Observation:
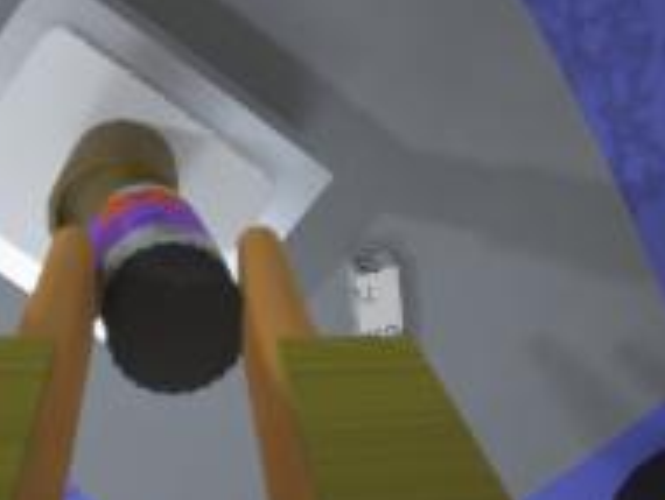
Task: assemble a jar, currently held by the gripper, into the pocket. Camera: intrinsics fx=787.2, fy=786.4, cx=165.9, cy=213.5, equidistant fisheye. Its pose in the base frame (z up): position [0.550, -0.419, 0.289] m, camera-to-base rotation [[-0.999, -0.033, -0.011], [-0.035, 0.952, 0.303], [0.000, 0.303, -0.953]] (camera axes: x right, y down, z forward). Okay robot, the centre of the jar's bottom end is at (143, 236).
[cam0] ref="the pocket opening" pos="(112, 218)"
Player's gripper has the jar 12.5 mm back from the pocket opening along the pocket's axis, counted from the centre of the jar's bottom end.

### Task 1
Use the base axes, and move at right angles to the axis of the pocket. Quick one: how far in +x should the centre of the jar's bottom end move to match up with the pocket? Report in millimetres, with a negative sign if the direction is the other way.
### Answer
8.0

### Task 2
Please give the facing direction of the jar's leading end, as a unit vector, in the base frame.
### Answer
[0.15, 0.00, -0.99]
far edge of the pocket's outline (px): (105, 270)
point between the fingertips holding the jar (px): (166, 279)
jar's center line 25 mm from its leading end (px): (158, 276)
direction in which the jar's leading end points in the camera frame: [-0.15, -0.30, 0.94]
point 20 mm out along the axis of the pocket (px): (106, 245)
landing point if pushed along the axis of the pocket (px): (144, 220)
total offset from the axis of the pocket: 8.0 mm
